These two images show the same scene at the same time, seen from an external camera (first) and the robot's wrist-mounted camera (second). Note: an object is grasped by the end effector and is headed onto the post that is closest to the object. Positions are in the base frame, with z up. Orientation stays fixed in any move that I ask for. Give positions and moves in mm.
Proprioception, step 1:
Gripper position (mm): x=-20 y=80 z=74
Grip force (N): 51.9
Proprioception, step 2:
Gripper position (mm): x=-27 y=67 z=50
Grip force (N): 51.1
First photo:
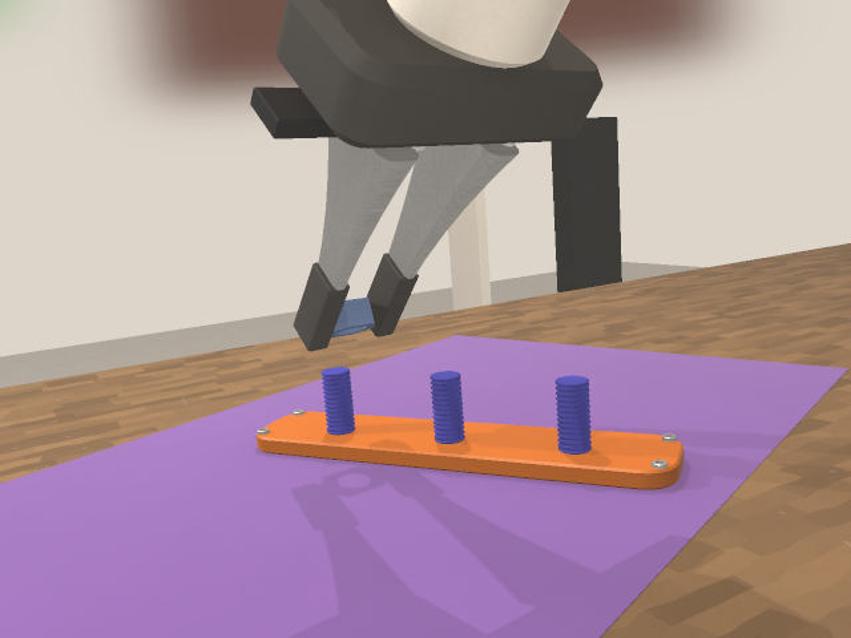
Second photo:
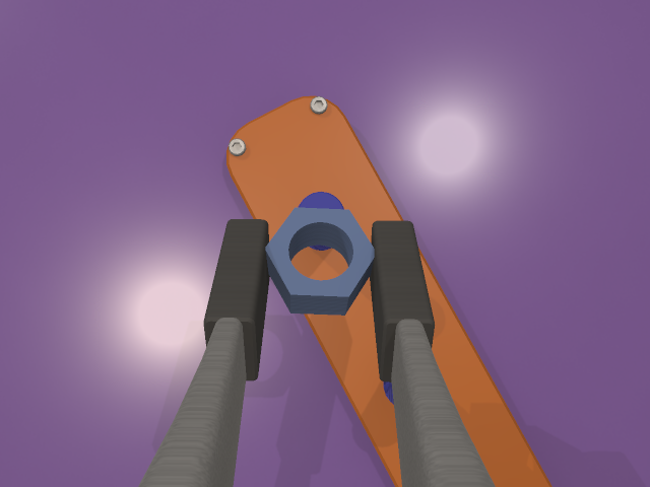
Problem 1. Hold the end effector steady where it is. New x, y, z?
x=-27 y=67 z=50

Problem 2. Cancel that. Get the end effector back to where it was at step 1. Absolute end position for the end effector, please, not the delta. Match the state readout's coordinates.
x=-20 y=80 z=74
